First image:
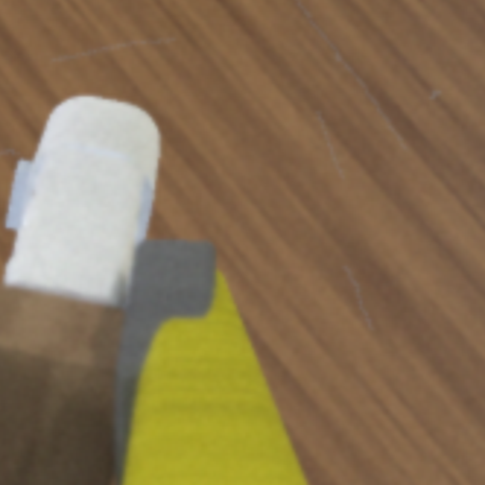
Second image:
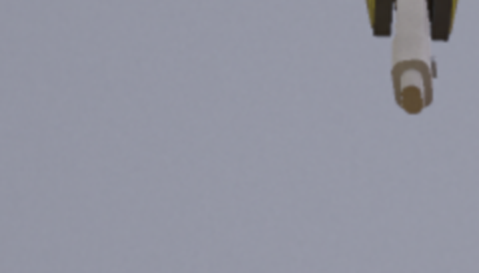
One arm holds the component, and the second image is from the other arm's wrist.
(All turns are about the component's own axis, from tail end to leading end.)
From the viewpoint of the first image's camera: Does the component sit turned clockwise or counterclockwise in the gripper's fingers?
clockwise

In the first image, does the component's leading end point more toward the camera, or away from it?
away

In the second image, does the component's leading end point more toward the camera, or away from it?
toward

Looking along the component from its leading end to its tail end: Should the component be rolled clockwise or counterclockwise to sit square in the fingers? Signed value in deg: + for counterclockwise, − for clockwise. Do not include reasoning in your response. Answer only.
-11

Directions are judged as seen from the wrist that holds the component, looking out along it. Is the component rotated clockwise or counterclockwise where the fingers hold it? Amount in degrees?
clockwise, 11 deg
